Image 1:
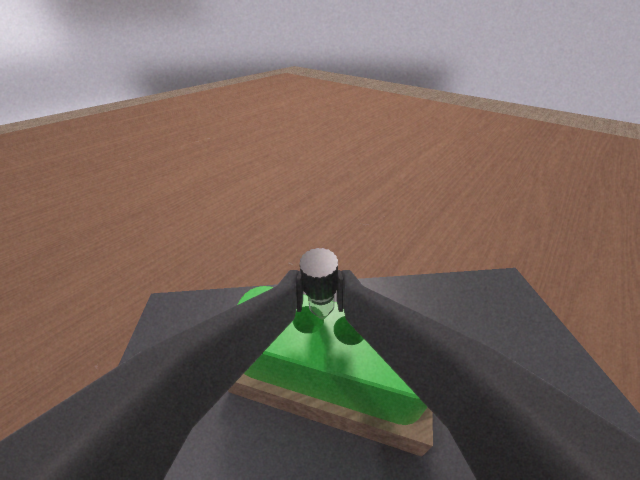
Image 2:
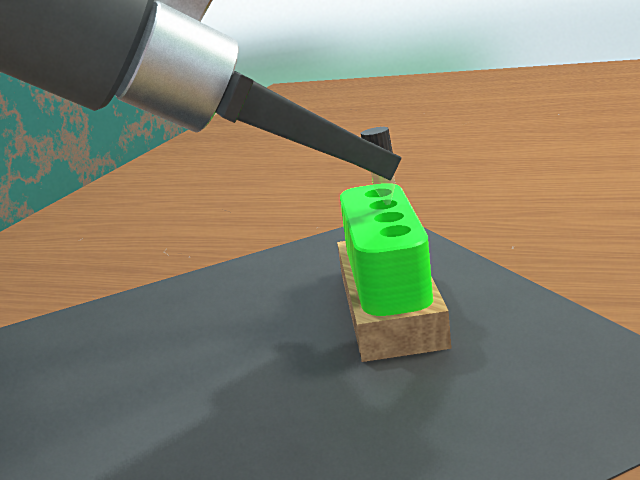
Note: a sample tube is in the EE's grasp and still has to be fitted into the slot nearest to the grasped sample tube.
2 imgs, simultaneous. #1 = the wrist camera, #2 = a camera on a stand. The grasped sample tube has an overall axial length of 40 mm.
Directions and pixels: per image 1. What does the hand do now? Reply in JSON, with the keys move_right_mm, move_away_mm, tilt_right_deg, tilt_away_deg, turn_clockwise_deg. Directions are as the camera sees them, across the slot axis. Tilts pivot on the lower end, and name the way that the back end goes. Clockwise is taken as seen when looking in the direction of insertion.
{"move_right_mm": -6.9, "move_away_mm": 0.4, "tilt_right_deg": 3, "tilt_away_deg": 3, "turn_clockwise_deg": 0}
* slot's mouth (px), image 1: (308, 319)
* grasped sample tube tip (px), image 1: (322, 316)
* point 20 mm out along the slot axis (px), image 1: (307, 293)
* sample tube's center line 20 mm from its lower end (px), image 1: (320, 292)
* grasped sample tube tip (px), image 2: (387, 203)
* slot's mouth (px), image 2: (383, 204)
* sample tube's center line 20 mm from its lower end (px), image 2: (381, 167)
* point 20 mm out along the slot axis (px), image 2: (379, 168)
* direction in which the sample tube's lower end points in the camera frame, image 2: [0.20, 0.92, 0.34]
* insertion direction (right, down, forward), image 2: [0.13, 0.92, 0.37]
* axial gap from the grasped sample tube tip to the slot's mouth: 2.4 mm
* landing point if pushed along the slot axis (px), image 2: (388, 208)
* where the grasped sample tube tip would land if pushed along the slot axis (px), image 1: (322, 319)
